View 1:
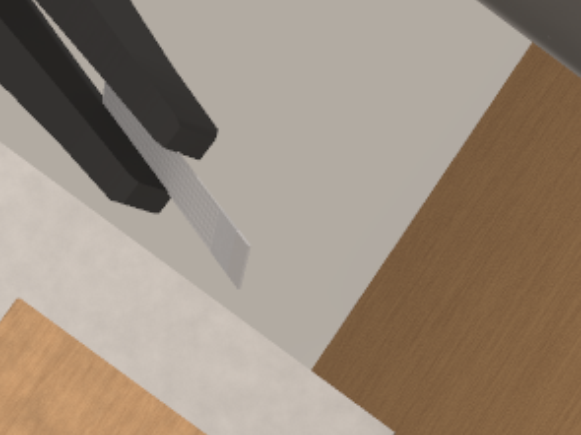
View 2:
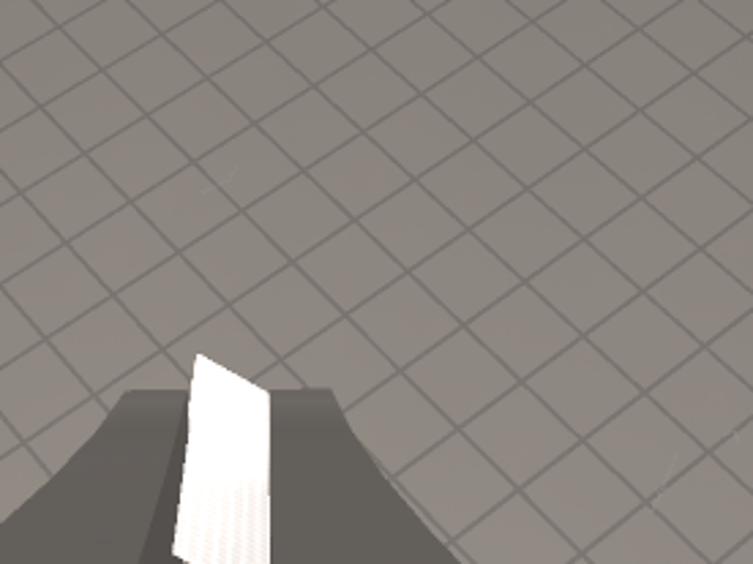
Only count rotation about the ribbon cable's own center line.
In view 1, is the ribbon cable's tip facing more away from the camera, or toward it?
Toward
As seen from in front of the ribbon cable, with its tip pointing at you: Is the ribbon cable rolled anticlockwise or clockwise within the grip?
Anticlockwise
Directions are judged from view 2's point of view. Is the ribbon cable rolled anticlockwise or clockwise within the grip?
Clockwise
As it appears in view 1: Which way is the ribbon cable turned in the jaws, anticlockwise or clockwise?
Anticlockwise
